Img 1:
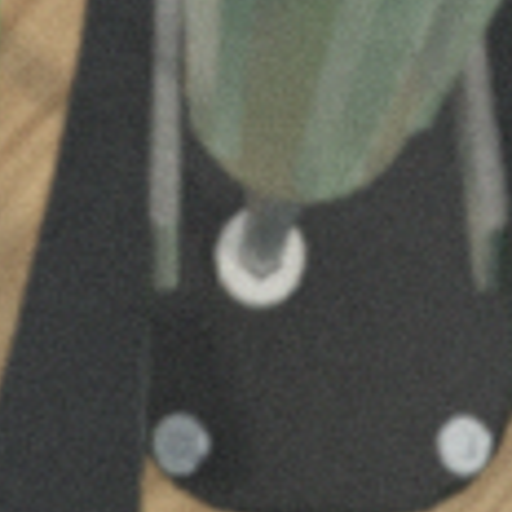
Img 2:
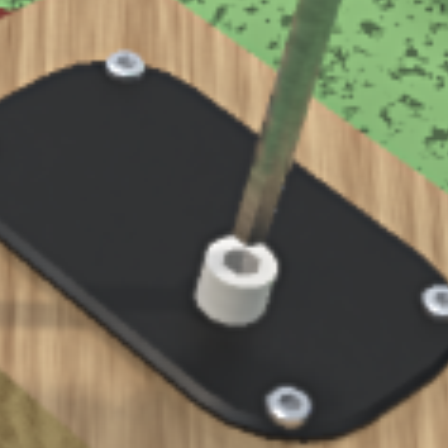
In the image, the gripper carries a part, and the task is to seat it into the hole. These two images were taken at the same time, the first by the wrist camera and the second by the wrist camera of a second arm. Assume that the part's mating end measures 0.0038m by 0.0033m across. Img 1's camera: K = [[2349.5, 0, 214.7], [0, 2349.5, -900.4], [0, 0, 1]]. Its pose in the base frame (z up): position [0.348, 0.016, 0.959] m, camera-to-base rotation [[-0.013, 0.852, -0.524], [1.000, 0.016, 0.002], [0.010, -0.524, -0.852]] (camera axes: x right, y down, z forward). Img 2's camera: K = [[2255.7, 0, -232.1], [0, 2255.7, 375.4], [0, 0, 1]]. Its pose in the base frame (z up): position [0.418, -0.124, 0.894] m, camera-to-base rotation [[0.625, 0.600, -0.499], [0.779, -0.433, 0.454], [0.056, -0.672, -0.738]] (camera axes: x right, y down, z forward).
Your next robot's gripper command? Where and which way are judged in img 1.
It's lined up and straight, so guide it straight in.
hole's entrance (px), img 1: (260, 254)
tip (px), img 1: (261, 250)
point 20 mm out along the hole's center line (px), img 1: (267, 227)
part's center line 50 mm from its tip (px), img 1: (280, 170)
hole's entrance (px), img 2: (241, 261)
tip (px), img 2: (249, 236)
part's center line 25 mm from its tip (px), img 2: (307, 42)
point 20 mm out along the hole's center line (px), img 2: (286, 112)
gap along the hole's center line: 4 mm
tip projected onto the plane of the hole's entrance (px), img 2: (241, 262)
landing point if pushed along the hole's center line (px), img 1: (260, 255)

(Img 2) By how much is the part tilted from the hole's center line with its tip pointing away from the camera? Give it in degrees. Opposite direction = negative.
+0.1
